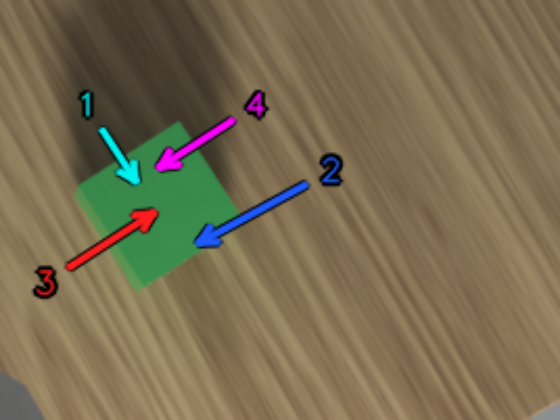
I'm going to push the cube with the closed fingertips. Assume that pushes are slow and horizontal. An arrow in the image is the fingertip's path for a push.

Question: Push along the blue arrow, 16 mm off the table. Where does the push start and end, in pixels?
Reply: From (305, 185) to (199, 242)

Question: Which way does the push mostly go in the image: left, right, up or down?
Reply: left

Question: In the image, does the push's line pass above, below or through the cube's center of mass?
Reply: Below it

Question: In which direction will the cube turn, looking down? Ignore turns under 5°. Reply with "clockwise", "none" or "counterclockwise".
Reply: clockwise
